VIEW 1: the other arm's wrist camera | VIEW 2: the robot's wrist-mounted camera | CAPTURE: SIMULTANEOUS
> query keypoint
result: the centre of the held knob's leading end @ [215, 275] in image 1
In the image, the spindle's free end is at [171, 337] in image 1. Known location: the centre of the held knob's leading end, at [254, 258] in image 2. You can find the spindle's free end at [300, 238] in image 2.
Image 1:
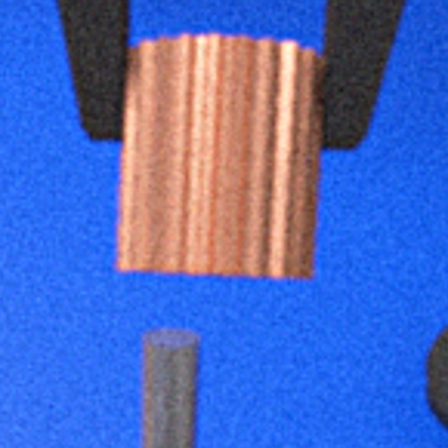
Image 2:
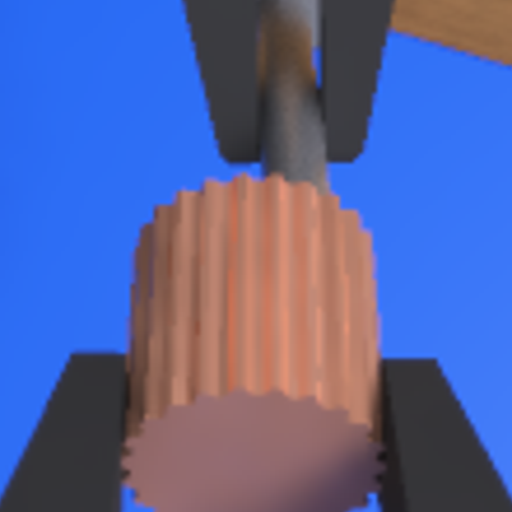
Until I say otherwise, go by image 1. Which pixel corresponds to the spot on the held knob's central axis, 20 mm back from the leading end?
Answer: [224, 93]
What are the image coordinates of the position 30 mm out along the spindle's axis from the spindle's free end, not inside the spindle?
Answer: [179, 74]
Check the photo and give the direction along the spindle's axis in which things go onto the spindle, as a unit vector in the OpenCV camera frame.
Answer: [-0.03, 0.91, 0.41]
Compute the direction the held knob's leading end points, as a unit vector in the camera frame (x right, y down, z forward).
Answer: [-0.05, 0.99, 0.13]
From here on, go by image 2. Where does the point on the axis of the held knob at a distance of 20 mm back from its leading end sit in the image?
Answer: [253, 433]
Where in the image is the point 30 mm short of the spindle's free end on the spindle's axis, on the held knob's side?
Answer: [315, 421]
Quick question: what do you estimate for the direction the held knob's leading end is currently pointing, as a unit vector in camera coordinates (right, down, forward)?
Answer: [-0.01, -0.73, 0.69]
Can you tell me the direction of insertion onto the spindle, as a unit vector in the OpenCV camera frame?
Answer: [-0.04, -0.50, 0.87]
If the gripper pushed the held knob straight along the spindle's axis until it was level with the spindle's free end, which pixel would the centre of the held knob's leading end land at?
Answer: [252, 212]
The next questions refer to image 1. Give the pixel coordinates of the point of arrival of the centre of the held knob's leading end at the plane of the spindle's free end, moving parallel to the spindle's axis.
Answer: [211, 347]
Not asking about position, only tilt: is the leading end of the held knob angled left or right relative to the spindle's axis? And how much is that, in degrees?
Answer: left, 1°
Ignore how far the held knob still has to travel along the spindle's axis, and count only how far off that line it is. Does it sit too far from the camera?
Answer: No.
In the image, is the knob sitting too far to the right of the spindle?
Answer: Yes
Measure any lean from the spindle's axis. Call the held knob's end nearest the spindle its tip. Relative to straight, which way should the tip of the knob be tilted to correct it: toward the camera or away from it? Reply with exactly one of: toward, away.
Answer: away
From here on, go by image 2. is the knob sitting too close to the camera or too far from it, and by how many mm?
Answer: too close to the camera, 3.3 mm
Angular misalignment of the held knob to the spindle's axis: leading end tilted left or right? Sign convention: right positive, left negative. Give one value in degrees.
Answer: 2
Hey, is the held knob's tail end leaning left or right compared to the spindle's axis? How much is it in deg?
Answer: left, 2°
